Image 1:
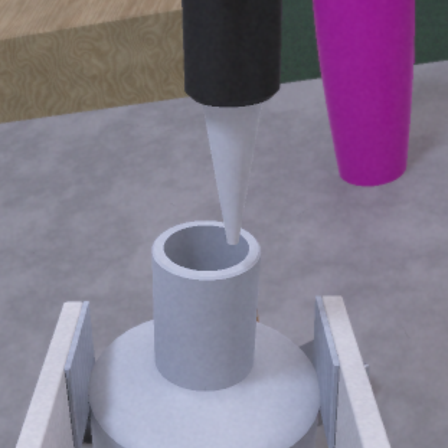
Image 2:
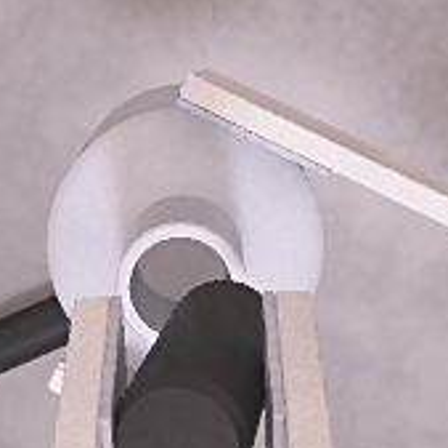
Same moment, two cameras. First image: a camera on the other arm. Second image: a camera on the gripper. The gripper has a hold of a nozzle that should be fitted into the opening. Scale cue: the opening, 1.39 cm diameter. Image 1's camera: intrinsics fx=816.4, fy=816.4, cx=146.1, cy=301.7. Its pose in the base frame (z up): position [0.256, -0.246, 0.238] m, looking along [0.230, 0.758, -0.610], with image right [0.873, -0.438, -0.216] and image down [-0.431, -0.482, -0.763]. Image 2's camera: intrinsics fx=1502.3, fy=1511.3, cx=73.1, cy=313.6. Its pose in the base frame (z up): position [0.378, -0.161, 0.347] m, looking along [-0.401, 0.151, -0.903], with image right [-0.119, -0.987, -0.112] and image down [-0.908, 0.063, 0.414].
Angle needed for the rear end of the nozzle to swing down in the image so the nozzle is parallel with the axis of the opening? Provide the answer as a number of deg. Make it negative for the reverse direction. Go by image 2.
0

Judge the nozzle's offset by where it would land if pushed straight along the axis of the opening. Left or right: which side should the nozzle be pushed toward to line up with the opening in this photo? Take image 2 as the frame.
left

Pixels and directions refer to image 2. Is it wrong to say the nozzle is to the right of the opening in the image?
No

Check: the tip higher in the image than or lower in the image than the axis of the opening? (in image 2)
Higher

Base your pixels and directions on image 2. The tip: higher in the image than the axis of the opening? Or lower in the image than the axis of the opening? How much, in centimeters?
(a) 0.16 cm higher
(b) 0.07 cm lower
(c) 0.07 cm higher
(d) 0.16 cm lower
c

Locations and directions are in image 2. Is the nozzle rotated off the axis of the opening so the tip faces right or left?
Right
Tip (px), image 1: [232, 242]
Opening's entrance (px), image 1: [206, 247]
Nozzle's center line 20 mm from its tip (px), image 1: [232, 112]
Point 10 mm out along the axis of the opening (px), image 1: [207, 192]
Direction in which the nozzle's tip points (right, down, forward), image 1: [0.06, 0.86, 0.50]
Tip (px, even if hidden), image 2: [242, 293]
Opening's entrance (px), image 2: [180, 287]
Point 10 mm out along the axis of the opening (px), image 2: [179, 304]
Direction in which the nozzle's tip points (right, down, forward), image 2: [0.20, -0.22, 0.96]
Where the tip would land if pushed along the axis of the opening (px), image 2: [241, 284]
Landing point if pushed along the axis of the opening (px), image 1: [231, 272]

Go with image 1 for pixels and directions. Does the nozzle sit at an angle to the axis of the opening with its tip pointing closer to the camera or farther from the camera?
Closer

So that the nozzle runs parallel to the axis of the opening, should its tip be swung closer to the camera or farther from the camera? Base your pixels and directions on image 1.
Farther

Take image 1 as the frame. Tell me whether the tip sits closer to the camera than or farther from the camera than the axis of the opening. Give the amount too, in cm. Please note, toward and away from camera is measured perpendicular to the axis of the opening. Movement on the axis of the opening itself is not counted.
0.70 cm closer

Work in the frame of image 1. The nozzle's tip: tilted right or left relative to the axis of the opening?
Right

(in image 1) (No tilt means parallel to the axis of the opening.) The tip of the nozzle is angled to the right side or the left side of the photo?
It is angled to the right side.
